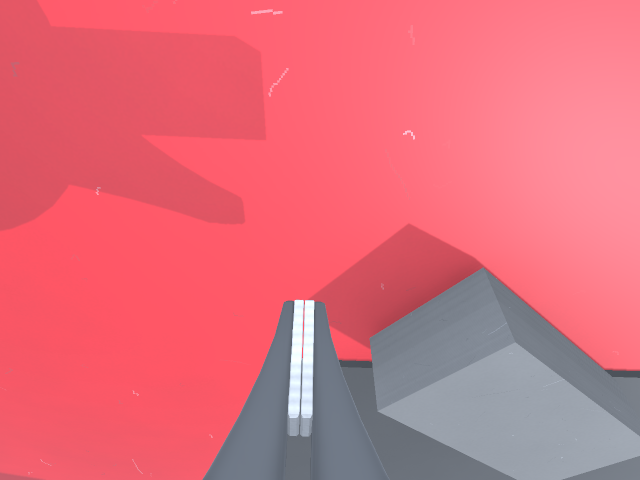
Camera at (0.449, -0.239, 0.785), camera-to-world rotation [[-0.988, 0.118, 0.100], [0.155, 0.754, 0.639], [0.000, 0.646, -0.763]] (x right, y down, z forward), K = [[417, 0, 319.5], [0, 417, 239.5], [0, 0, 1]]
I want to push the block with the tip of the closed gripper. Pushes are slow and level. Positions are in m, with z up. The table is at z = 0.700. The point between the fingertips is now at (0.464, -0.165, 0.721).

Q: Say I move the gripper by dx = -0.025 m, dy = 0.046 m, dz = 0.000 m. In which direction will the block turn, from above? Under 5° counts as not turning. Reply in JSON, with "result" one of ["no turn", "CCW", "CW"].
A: {"result": "CCW"}

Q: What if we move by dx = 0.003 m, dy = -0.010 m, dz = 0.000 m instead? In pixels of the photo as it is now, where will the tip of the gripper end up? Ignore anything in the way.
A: (283, 282)

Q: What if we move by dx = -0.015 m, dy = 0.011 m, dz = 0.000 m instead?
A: (373, 333)

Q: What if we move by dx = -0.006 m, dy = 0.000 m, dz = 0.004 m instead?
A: (331, 322)
